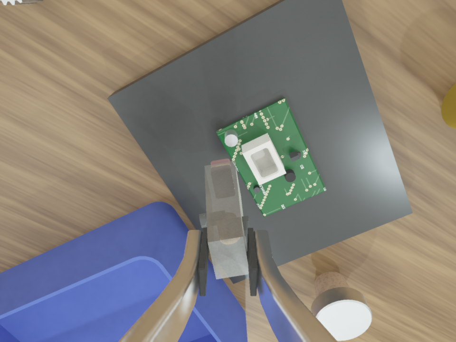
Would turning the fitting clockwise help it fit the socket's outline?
No.
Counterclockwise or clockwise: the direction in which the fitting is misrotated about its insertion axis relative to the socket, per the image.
clockwise
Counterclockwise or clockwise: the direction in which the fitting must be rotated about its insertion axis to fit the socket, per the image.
counterclockwise
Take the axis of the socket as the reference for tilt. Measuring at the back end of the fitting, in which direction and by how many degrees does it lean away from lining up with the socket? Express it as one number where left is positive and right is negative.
-2°
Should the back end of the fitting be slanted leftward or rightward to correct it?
It should be slanted leftward.
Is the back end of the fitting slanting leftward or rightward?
It slants rightward.
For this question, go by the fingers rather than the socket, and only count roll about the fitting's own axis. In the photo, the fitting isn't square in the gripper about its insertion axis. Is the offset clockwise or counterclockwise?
Counterclockwise
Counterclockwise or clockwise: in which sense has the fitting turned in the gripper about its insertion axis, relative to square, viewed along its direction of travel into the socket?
Counterclockwise
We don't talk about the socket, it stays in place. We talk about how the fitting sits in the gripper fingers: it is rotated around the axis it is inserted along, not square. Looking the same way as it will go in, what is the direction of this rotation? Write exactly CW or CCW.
CCW
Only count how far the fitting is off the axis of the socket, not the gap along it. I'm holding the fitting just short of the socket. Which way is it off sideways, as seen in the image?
Left.
